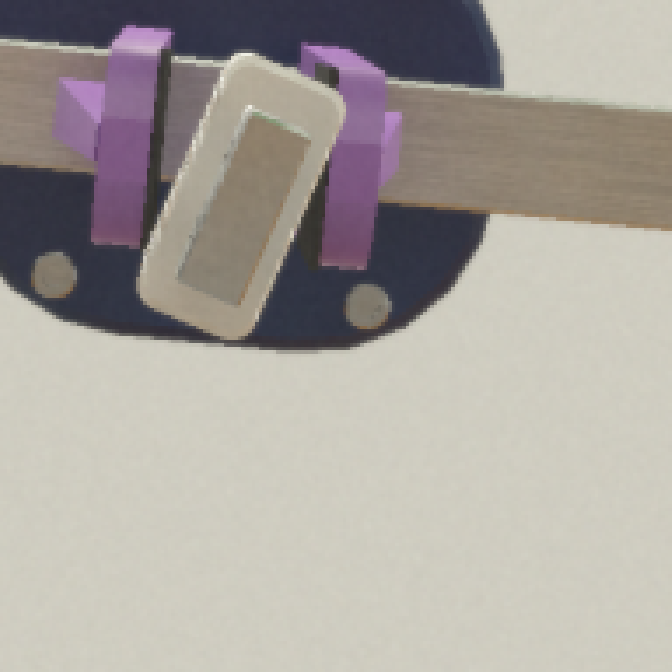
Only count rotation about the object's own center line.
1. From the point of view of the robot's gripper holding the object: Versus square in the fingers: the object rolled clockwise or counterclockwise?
counterclockwise
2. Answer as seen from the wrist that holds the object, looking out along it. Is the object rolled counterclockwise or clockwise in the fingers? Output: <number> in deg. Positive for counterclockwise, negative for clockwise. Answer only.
17.6
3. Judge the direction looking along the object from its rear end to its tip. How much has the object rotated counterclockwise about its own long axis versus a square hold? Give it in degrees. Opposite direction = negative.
17.6
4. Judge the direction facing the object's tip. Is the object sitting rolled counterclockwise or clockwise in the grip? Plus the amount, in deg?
clockwise, 17.6°
